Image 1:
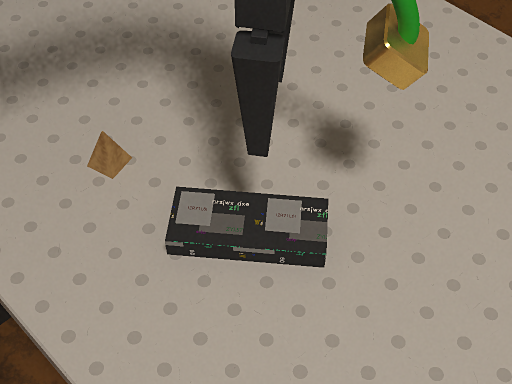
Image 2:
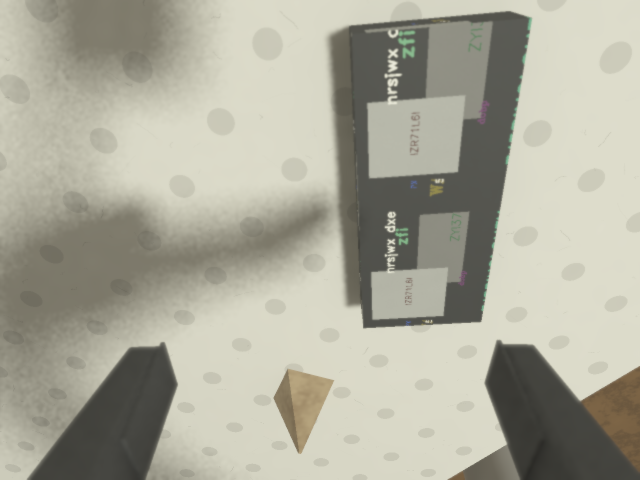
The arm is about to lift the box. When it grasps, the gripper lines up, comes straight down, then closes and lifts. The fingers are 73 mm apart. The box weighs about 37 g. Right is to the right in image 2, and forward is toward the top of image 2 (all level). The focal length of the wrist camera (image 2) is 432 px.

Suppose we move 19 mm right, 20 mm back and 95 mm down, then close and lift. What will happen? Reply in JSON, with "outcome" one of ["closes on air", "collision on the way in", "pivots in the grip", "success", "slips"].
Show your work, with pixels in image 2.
Open fingertips: (287, 223) and (454, 221)
Their height above the table: 10 mm
Way in: a finger hits the box at (458, 247).
Answer: {"outcome": "collision on the way in"}
